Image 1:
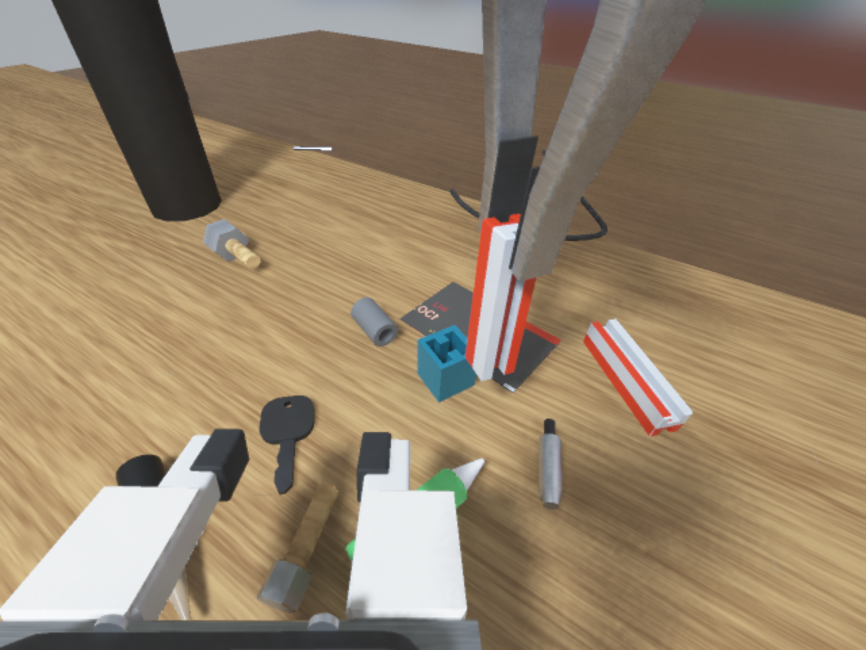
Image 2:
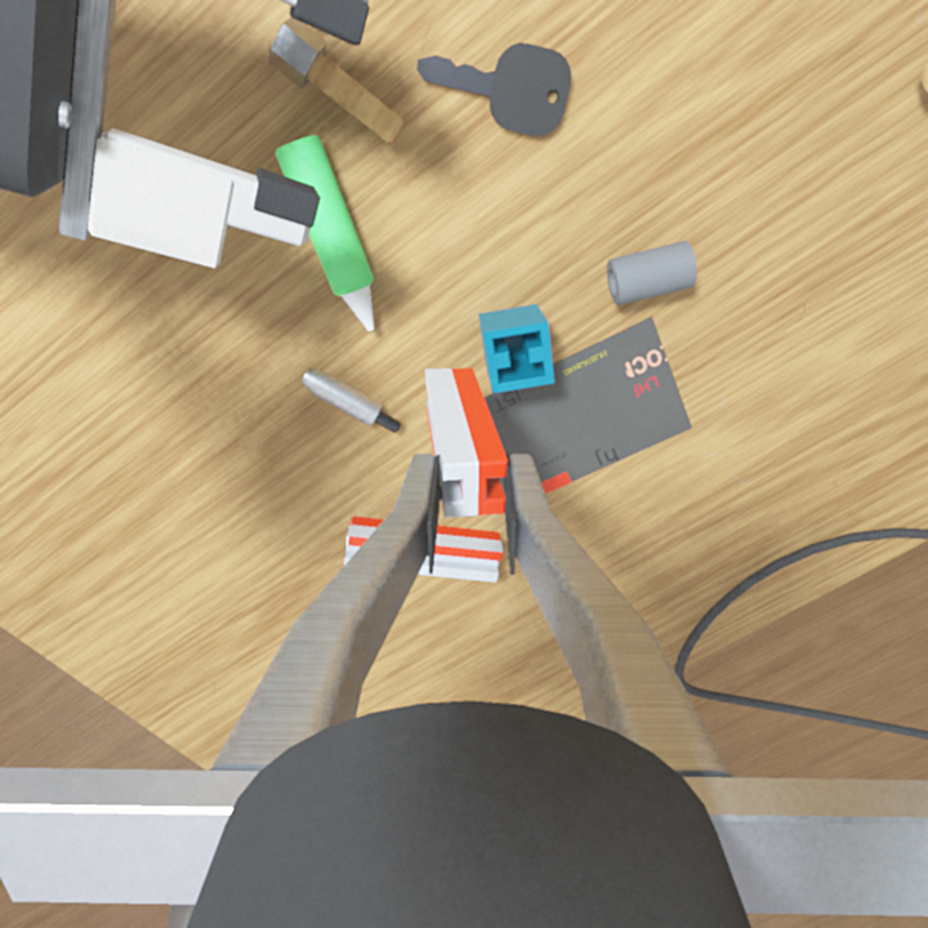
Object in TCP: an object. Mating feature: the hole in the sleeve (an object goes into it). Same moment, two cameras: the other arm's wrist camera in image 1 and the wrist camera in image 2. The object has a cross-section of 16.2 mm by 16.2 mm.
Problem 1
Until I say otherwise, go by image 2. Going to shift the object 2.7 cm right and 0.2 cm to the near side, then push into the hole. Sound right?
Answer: Not yet. Tilt the object's back end 3 deg left and 3 deg to the near side, pivoting on its leading end. Roll it 9 deg counterclockwise, as seen from its back end. Then make that move, and guide it straight in.
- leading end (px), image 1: (488, 365)
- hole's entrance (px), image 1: (448, 345)
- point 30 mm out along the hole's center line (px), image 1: (452, 300)
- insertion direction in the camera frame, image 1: [-0.03, 0.72, 0.69]
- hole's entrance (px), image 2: (519, 358)
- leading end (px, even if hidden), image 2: (449, 389)
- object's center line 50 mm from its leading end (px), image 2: (466, 457)
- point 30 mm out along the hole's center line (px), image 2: (531, 387)
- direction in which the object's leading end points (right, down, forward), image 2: [-0.12, -0.48, 0.87]
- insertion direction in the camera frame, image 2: [-0.05, -0.45, 0.89]
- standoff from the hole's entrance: 0.9 cm
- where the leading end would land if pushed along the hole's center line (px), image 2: (448, 381)
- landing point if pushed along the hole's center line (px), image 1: (486, 378)

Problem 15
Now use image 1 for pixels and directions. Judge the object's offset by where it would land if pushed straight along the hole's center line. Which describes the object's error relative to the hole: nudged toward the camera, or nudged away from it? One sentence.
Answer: It's nudged toward the camera.

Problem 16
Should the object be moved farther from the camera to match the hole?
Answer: Yes

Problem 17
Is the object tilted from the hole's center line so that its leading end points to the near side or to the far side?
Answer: near side

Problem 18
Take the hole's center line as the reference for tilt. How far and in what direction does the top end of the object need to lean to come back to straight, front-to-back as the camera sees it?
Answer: 4° toward the camera
